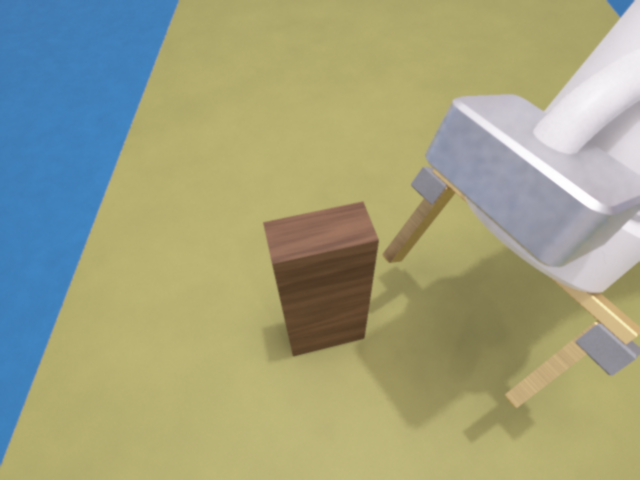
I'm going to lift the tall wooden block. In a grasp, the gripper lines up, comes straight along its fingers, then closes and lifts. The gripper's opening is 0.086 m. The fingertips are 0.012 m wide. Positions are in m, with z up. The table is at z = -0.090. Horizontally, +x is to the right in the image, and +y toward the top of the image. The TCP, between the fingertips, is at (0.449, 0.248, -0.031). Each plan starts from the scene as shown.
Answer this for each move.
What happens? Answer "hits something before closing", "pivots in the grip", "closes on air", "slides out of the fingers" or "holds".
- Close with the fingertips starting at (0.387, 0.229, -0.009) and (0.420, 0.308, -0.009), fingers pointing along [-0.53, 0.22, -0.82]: slides out of the fingers
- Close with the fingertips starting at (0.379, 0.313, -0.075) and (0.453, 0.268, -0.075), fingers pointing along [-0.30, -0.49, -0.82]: closes on air
